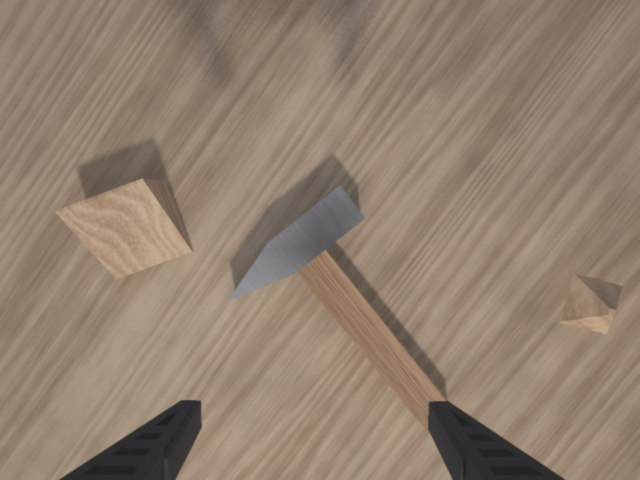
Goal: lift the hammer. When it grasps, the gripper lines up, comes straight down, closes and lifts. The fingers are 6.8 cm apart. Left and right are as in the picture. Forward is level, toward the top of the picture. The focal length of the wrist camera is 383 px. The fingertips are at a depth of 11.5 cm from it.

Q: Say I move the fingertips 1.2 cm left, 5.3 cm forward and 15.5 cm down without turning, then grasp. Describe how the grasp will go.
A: A finger hits the hammer on the way in.
